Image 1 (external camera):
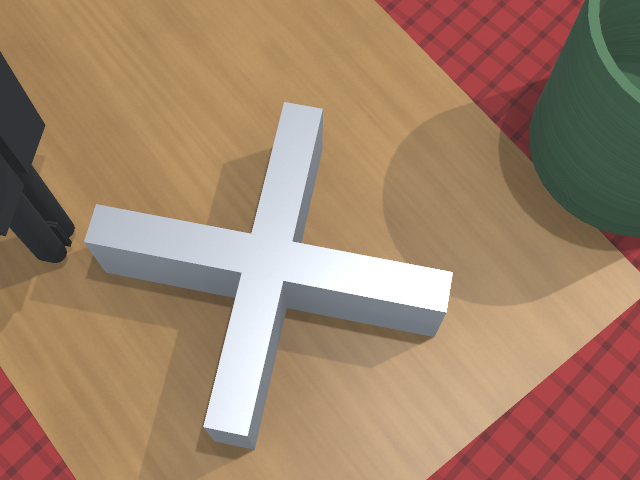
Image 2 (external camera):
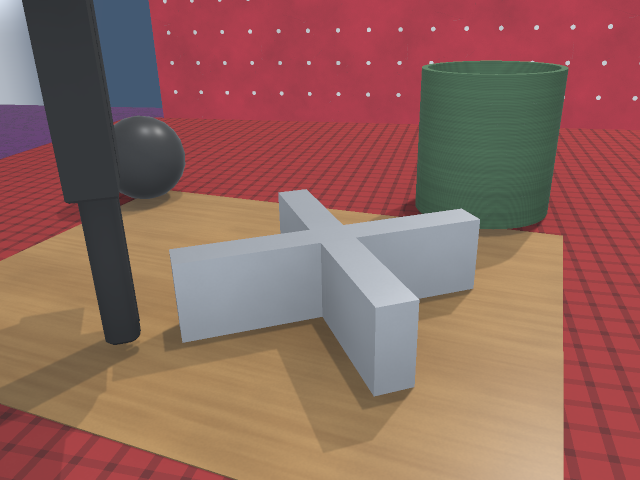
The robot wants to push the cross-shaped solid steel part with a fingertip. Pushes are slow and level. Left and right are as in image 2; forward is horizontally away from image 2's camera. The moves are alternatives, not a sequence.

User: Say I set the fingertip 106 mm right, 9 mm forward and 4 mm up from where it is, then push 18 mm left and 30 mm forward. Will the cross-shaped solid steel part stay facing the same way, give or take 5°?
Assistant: No.

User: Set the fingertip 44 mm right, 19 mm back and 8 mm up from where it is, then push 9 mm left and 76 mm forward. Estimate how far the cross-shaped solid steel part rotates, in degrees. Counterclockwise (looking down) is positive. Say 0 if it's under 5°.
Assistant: -45

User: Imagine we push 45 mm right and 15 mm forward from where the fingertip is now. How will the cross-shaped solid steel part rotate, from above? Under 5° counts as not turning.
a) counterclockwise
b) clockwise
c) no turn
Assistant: c

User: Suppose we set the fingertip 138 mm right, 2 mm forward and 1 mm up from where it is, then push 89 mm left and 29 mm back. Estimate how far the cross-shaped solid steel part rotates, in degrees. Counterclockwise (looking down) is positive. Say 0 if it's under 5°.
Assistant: -45

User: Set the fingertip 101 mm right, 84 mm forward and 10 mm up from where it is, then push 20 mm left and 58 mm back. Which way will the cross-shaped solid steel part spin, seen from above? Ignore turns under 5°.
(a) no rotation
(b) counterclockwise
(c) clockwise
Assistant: a

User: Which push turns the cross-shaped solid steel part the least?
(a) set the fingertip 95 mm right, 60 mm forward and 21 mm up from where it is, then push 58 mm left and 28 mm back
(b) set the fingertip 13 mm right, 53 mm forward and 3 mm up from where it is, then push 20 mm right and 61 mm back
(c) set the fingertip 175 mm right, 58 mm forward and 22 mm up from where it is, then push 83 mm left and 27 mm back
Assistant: (c)
